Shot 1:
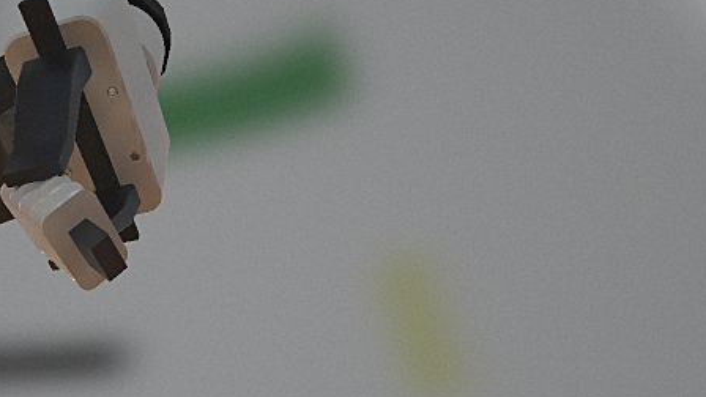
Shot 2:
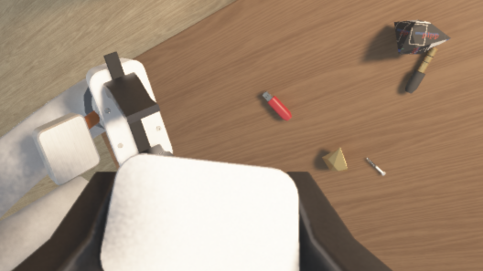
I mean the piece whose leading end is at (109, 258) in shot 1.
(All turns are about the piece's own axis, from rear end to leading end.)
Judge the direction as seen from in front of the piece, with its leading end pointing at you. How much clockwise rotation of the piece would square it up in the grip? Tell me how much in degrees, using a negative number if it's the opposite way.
6
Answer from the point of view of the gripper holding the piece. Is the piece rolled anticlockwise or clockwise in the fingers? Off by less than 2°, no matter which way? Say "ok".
clockwise
